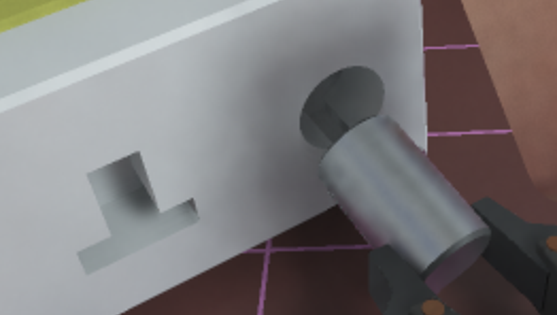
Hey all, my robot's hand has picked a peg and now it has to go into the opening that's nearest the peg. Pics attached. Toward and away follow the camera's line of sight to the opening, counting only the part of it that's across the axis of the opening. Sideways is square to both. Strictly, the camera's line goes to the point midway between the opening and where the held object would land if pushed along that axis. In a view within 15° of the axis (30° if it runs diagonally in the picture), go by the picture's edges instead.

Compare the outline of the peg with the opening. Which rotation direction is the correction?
Counterclockwise
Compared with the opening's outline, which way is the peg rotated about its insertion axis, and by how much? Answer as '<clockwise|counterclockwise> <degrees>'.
clockwise 19
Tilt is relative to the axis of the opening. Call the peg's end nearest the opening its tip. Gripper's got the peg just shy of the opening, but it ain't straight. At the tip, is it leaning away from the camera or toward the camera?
Toward
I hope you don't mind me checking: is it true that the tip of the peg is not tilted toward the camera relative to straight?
No
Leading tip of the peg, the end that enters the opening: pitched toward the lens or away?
Toward the lens
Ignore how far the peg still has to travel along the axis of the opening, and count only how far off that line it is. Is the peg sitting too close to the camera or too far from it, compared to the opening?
Too far
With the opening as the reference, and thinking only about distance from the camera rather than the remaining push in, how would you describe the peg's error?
Further from the camera than the target
